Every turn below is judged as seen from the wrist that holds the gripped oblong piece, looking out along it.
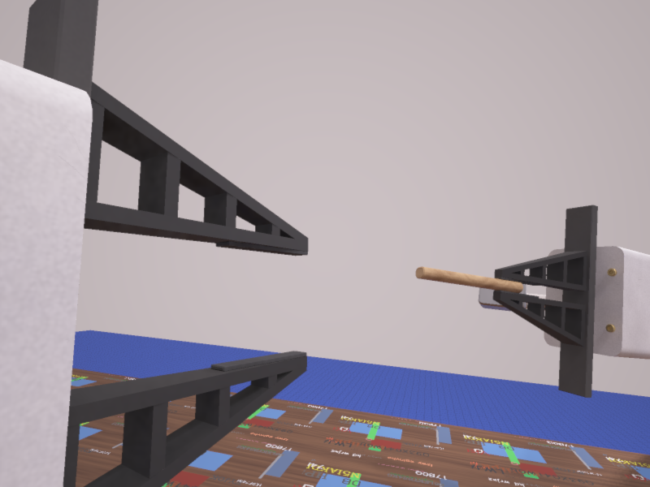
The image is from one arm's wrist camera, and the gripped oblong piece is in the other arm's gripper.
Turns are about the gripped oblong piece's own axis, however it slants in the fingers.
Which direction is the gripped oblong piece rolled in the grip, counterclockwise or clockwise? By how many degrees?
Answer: clockwise, 4 degrees
